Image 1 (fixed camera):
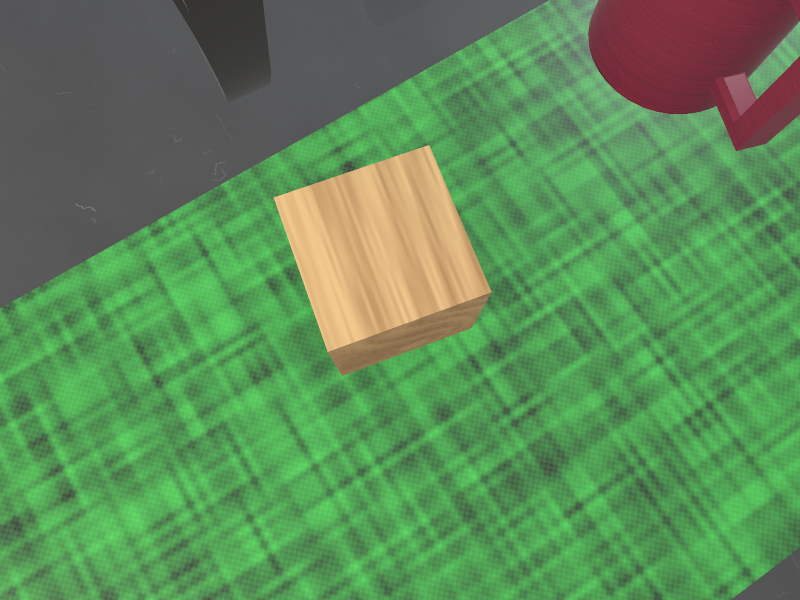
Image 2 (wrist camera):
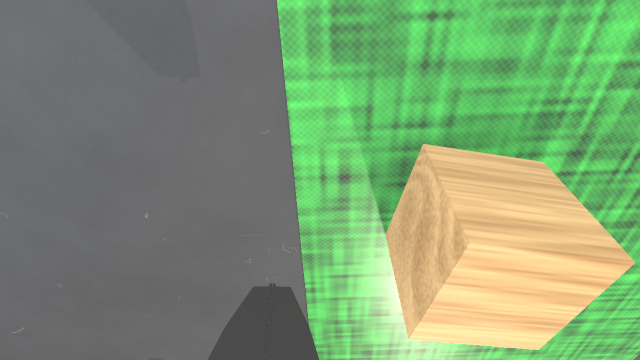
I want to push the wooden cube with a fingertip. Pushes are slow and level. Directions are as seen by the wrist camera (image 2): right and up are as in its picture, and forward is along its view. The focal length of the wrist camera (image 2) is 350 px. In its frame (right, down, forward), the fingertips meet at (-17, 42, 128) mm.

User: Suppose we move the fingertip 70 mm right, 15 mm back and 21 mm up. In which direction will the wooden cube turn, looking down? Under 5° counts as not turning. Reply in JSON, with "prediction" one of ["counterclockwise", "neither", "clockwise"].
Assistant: {"prediction": "clockwise"}

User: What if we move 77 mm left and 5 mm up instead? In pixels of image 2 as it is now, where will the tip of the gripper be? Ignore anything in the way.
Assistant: (61, 282)

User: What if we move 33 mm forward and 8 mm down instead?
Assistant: (282, 290)

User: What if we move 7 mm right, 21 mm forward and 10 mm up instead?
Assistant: (295, 255)

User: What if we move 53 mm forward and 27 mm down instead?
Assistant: (286, 315)
